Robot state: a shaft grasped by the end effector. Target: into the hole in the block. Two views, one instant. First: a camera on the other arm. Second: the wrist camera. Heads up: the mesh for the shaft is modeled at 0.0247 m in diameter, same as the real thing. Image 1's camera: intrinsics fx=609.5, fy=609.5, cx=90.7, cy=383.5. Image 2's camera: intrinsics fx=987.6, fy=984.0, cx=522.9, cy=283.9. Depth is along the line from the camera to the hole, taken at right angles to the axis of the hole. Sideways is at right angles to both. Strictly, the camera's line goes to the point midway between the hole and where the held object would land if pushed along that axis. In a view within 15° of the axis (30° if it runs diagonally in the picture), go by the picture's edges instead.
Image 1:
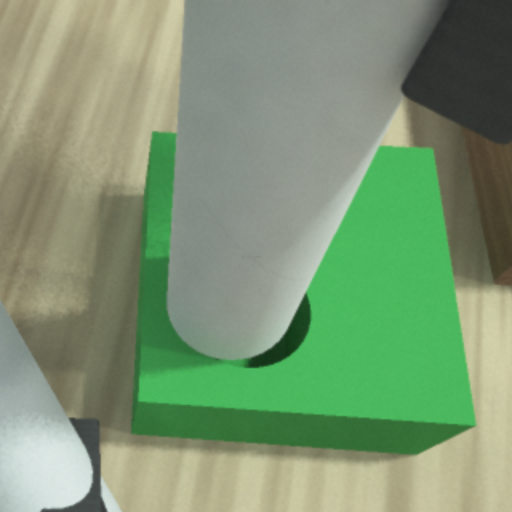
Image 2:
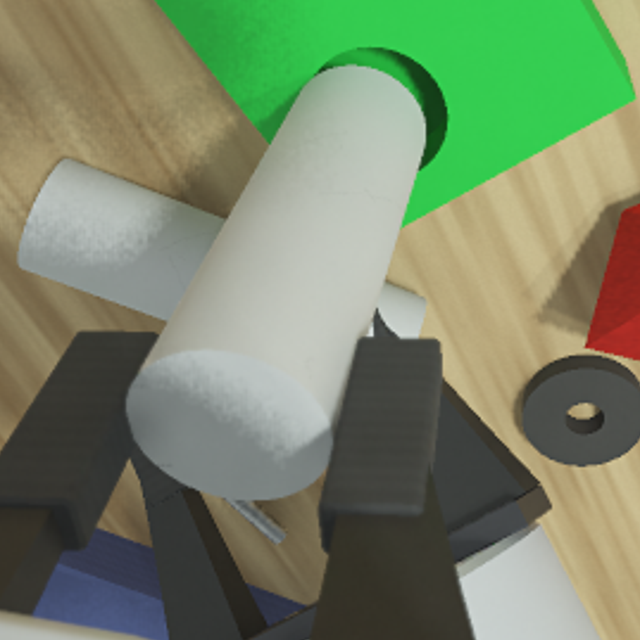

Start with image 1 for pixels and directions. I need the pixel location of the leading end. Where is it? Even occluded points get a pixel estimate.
(229, 302)
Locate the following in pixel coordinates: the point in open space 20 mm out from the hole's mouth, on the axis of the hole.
(272, 251)
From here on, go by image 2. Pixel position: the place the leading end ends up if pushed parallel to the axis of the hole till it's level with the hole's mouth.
(360, 125)
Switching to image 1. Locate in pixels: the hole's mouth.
(244, 307)
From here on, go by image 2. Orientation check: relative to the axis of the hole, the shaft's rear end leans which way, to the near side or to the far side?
Far side
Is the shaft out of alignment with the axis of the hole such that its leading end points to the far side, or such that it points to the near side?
Near side
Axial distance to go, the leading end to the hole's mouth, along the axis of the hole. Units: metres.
0.001 m
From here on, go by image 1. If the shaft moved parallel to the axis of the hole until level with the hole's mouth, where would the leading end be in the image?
(227, 305)
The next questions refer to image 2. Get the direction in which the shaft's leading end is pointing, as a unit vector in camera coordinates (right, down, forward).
[0.06, -0.58, 0.81]
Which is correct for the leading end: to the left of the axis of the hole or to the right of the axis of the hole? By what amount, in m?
0.002 m left
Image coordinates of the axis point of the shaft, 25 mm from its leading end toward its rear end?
(330, 196)
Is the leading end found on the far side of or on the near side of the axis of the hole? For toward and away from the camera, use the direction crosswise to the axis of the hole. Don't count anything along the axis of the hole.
Far side
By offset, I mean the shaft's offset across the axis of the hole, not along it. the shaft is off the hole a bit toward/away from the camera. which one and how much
away, 3 mm
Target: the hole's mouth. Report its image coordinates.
(376, 116)
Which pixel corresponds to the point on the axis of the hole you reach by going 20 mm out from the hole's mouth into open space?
(361, 161)
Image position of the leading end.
(359, 128)
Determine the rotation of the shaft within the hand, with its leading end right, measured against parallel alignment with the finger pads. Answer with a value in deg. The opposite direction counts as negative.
4
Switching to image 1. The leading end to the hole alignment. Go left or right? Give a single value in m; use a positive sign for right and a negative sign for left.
0.003
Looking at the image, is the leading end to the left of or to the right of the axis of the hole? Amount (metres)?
0.003 m left
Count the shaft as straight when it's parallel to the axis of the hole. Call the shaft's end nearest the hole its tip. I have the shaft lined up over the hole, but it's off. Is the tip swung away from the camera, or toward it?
Away from the camera.
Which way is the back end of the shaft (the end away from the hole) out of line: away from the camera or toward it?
Toward it
